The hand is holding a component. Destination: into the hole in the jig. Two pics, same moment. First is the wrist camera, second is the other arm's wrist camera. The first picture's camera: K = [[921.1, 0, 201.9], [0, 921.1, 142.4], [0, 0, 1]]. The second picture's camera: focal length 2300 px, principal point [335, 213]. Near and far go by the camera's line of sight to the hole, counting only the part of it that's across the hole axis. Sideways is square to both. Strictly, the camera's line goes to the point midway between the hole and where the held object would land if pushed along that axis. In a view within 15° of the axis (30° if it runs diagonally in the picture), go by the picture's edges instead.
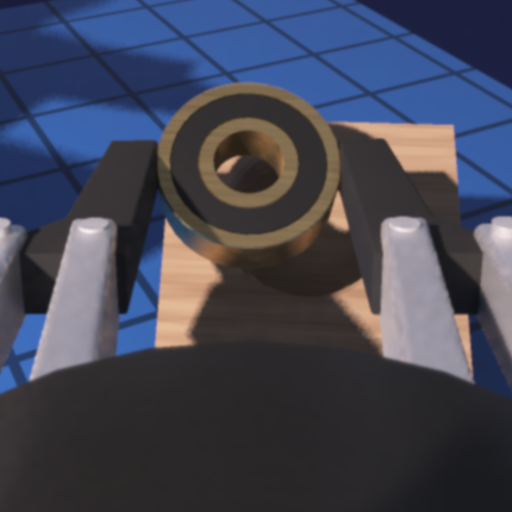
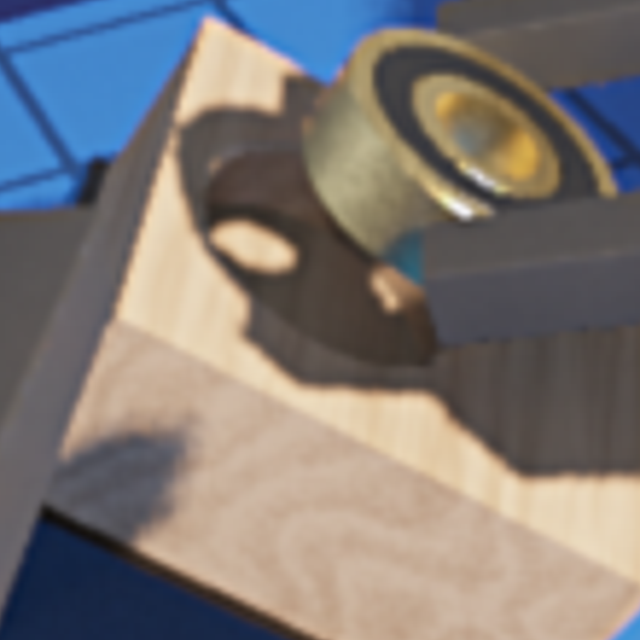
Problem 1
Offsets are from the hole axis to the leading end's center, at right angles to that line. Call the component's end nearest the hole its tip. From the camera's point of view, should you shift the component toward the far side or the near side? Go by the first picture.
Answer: The far side
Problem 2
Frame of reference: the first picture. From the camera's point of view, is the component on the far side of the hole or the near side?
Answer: The near side
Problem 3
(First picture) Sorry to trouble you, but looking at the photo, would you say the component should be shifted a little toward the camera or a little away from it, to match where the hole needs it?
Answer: away
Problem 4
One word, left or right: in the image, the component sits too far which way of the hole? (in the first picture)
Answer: left
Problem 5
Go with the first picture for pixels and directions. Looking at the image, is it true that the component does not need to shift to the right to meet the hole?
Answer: No
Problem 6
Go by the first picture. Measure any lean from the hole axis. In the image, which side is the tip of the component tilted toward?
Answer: Left
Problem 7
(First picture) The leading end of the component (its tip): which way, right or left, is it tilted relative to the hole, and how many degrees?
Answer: Left, 2°
